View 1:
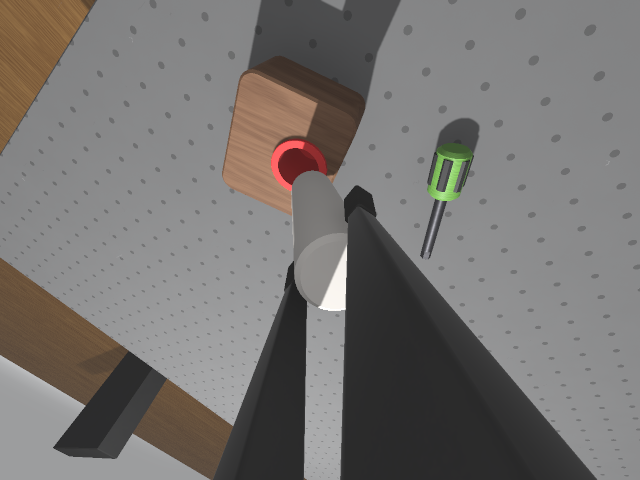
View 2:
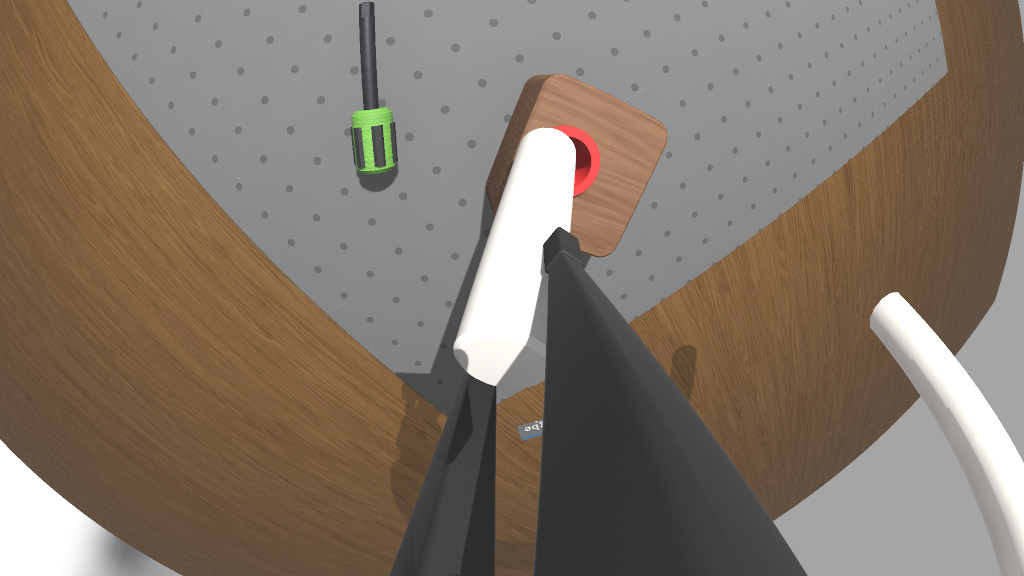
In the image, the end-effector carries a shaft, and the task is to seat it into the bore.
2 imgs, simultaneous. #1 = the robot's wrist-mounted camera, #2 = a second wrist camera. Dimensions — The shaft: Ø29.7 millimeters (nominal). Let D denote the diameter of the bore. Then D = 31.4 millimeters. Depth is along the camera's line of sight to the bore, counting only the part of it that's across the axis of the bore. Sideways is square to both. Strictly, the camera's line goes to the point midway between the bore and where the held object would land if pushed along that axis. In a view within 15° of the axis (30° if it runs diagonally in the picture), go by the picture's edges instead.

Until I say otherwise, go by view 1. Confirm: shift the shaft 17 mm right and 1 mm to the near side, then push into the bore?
Not yet. That move goes the wrong way. Tilt the shaft's rear end 8 degrees left and 24 degrees to the far side, pivoting on its leading end. Move the shaft 17 mm left and 1 mm to the near side. Then push it straight in.
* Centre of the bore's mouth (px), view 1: (298,168)
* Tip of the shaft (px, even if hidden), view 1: (312,191)
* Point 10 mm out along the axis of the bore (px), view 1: (294,174)
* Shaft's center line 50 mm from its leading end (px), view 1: (318,211)
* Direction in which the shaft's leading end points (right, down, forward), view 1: [-0.08, -0.37, 0.93]
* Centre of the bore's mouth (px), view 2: (565,163)
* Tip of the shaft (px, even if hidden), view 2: (547,152)
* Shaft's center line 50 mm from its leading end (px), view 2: (536,206)
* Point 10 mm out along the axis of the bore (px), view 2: (570,166)
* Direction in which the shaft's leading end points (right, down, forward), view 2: [0.17, -0.73, 0.66]
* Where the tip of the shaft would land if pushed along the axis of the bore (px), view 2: (541,147)
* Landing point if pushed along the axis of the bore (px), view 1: (316,181)
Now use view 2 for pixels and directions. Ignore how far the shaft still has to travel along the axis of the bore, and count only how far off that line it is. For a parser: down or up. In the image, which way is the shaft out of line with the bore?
up
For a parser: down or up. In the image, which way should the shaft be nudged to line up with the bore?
down
